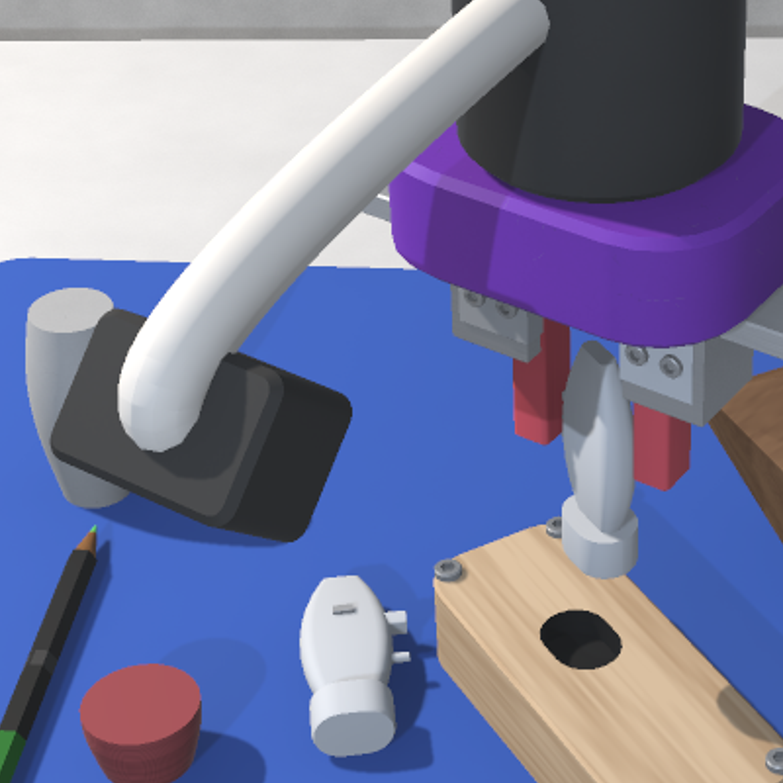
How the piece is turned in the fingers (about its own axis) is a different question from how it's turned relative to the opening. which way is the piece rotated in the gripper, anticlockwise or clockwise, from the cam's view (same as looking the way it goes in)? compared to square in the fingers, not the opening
clockwise
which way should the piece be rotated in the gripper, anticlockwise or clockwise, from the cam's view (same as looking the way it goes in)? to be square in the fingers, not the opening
anticlockwise
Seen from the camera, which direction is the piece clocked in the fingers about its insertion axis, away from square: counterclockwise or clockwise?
clockwise
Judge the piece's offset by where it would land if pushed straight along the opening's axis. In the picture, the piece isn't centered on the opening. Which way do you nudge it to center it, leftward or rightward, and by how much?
Leftward, 4.5 mm
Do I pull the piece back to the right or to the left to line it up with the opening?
left
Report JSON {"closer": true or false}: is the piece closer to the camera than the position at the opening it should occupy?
{"closer": true}
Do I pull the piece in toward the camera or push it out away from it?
Push it out away from the camera, 10.5 mm.
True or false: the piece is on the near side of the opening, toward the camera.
True
